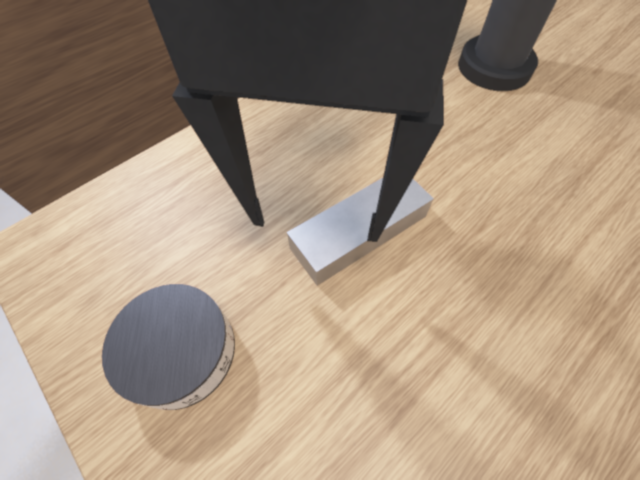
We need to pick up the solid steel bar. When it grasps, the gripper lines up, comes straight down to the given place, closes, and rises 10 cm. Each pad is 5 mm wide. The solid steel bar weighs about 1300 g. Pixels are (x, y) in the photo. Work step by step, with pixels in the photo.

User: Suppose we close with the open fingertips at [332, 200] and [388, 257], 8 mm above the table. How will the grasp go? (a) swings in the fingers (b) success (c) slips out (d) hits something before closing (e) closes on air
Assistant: Way in: clear.
The fingers overlap it by 21 mm from their tips.
Width at the pads: 44 mm
Once gripped, the pads press on it head-on.
Weight: about 1300 g
Center of mass: [360, 224], 1 mm horizontally from the middle of where it's gripped
The pads can hold that.
Answer: b
